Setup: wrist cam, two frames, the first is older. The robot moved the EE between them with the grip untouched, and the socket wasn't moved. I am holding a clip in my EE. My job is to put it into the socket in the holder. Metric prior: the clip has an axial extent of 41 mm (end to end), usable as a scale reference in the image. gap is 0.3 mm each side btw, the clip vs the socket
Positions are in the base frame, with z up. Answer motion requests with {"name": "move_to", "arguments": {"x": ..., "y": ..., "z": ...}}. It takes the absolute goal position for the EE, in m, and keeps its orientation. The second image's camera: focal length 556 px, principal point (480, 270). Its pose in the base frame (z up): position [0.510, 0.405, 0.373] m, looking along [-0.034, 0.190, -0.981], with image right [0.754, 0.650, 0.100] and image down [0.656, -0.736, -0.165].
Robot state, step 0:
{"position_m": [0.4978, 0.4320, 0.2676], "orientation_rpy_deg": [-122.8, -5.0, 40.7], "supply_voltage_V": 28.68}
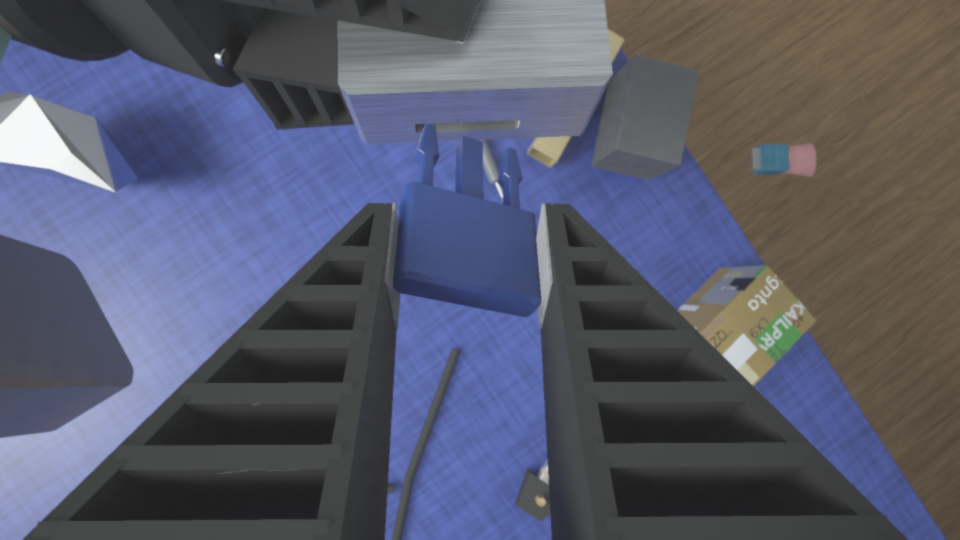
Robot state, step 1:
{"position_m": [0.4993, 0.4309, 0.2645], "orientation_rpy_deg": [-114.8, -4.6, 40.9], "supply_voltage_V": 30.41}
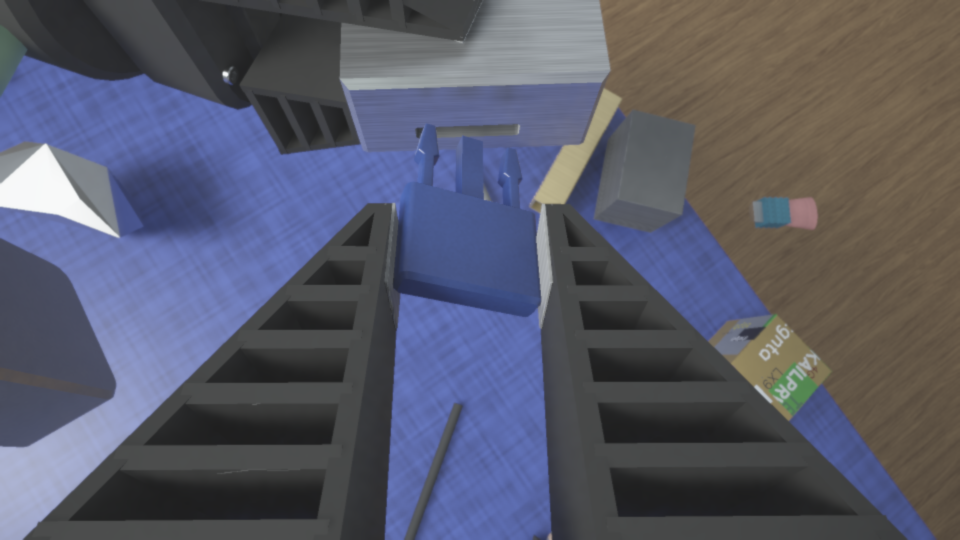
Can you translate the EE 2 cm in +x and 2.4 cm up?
{"name": "move_to", "arguments": {"x": 0.5193, "y": 0.4309, "z": 0.2885}}
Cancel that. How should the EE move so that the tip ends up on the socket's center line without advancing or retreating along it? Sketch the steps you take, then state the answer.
Now at [0.4993, 0.4309, 0.2645]
Move by [0.0009, -0.0005, -0.0055]
x: 0.4993 + 0.0009 = 0.5002
y: 0.4309 - 0.0005 = 0.4304
z: 0.2645 - 0.0055 = 0.2590
Answer: {"name": "move_to", "arguments": {"x": 0.5002, "y": 0.4304, "z": 0.2590}}
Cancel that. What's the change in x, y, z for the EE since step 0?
[0.0015, -0.0011, -0.0031]
